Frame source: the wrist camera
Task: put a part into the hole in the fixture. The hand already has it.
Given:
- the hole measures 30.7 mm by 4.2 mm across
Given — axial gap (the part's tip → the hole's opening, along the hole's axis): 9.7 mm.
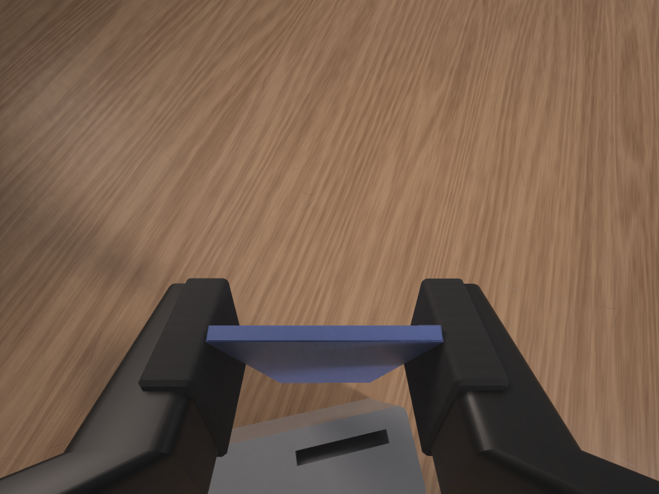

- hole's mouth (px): (343, 447)
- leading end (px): (325, 379)
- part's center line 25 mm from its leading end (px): (325, 371)
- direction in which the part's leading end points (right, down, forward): [-0.01, 0.45, 0.89]
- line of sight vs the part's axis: 4°
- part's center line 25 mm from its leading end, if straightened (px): (334, 379)
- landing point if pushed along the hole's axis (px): (322, 379)
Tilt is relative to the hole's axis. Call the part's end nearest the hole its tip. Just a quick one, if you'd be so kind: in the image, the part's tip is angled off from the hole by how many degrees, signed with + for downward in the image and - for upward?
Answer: +4°
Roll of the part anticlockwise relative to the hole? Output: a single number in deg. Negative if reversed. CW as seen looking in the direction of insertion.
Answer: -11
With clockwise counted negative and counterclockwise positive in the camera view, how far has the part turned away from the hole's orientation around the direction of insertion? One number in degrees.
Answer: -11°
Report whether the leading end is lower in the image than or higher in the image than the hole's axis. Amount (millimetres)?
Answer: higher, 20 mm
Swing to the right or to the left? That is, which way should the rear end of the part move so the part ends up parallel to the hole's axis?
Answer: right
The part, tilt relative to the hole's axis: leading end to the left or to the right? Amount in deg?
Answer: right, 5°
